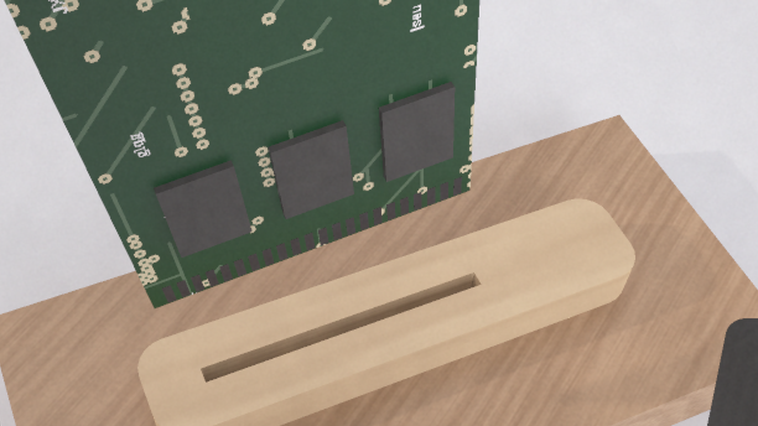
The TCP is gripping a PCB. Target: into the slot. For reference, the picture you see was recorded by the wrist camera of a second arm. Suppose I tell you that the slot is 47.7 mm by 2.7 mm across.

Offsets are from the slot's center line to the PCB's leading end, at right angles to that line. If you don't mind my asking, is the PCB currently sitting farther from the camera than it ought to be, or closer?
closer

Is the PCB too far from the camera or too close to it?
Too close to the camera, by 1.9 mm.

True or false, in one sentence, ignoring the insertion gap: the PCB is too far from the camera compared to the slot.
False, it is not too far from the camera.

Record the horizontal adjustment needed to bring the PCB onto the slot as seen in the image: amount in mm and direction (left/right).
4.5 mm right

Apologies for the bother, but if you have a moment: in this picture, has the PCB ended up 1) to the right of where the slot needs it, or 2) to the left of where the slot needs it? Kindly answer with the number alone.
2

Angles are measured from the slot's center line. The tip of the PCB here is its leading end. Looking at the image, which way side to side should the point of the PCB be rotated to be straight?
Left

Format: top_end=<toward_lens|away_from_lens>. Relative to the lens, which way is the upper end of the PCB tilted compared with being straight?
top_end=toward_lens

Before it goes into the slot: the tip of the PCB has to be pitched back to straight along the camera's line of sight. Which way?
Toward the lens
